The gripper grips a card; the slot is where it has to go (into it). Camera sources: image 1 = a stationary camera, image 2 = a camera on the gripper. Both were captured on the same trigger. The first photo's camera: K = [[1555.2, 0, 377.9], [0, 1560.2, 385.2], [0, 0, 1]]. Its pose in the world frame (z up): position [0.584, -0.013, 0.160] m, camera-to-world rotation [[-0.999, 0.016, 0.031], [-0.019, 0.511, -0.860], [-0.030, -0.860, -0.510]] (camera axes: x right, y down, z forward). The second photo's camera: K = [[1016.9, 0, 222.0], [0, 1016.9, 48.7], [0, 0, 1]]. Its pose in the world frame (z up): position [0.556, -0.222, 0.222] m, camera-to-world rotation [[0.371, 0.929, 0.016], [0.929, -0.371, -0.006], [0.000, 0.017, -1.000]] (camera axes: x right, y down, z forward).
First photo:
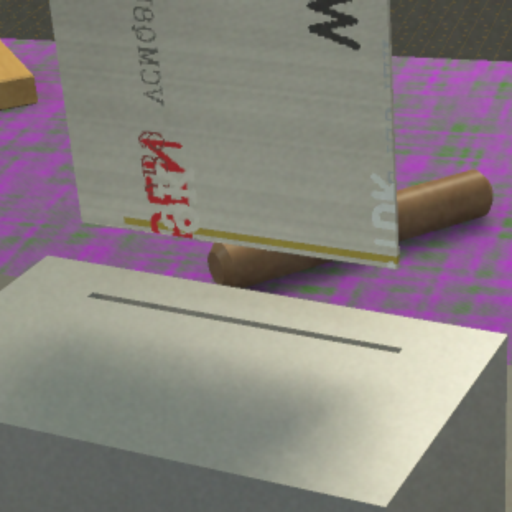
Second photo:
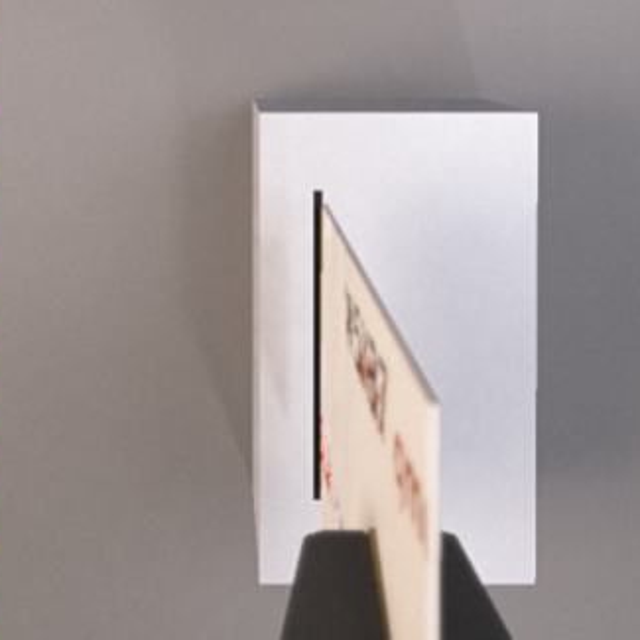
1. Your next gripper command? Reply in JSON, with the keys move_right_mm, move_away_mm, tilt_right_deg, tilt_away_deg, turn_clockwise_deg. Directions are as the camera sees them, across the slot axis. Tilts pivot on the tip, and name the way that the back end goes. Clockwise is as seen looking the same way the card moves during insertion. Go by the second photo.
{"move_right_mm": 0.2, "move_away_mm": 0.3, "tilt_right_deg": 0, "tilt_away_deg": -1, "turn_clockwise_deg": 0}
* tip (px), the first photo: (234, 244)
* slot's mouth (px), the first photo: (239, 321)
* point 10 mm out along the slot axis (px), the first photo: (234, 264)
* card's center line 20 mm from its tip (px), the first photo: (222, 119)
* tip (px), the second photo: (323, 369)
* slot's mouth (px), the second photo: (317, 345)
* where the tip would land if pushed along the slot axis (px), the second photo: (316, 344)
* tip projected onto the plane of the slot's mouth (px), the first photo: (241, 321)
